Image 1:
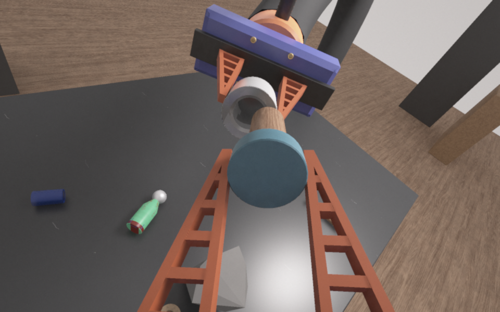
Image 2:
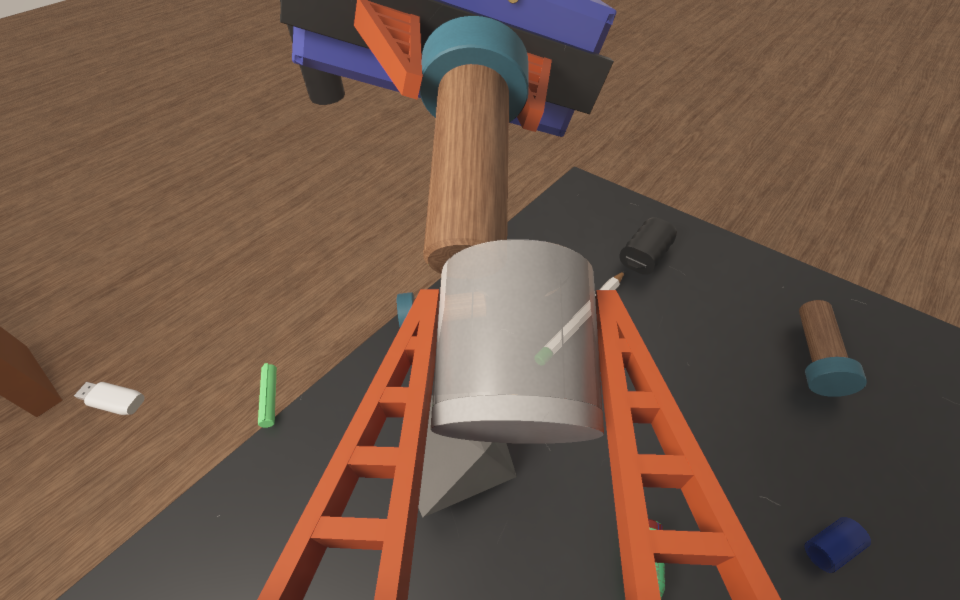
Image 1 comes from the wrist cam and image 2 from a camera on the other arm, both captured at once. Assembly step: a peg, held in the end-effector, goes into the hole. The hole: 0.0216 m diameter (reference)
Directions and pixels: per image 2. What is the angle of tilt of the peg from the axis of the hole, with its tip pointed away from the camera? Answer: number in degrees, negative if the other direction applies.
0
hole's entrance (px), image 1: (248, 114)
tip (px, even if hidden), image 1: (267, 122)
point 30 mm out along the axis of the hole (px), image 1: (244, 130)
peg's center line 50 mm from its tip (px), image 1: (267, 156)
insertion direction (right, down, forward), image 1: [0.07, -0.44, 0.89]
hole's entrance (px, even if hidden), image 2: (516, 276)
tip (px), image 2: (464, 263)
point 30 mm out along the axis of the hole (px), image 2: (517, 176)
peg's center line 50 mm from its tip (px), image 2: (472, 109)
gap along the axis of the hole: 3.1 mm
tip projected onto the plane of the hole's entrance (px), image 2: (464, 274)
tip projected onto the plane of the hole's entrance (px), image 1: (267, 120)
